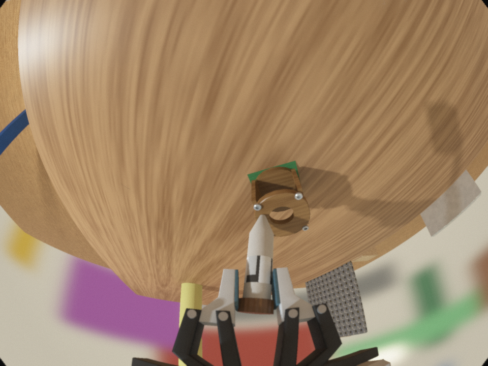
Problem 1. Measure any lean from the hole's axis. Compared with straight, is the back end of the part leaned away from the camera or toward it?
Away from the camera
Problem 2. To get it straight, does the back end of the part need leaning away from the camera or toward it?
Toward the camera
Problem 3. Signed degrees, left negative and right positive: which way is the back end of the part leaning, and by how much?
-6°
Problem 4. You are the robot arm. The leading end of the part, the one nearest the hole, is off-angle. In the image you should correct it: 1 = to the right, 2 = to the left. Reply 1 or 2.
2
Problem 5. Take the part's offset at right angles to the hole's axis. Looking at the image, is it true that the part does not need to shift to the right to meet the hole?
No
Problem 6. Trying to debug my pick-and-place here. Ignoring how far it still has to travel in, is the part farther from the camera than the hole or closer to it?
Closer
